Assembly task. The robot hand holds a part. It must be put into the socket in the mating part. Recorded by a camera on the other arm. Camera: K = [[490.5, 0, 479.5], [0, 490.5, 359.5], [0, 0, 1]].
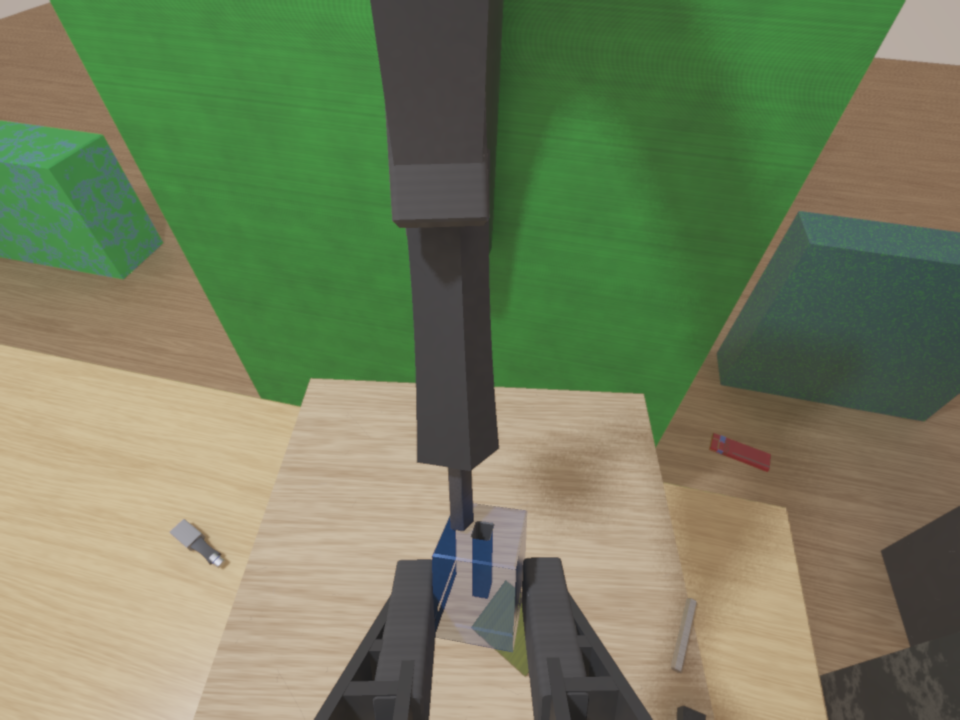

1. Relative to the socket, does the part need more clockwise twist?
No.
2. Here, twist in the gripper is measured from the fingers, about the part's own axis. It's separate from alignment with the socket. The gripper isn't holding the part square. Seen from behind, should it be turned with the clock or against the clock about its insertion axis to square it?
It should be turned against the clock.
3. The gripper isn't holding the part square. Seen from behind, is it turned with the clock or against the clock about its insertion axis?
It's turned with the clock.
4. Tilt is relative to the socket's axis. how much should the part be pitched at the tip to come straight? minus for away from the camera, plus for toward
-10.0°
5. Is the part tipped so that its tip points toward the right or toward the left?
Its tip points toward the right.
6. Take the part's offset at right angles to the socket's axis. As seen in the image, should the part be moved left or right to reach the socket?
Right
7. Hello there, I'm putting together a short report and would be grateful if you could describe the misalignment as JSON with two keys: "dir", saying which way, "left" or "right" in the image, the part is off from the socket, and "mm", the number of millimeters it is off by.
{"dir": "left", "mm": 4.6}
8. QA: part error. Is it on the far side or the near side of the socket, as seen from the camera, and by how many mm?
Far side, 1.0 mm
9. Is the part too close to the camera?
No.
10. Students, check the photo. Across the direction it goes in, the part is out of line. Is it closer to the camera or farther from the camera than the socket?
Farther
